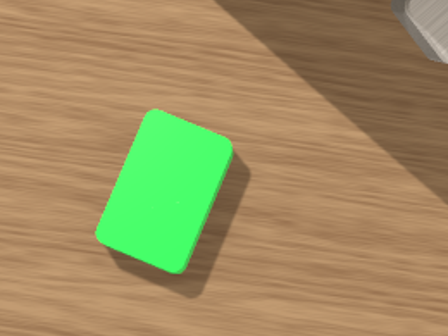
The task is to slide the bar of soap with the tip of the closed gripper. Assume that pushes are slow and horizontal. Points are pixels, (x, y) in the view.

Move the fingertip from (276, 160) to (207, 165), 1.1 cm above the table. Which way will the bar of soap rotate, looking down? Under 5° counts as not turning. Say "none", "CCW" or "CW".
CCW
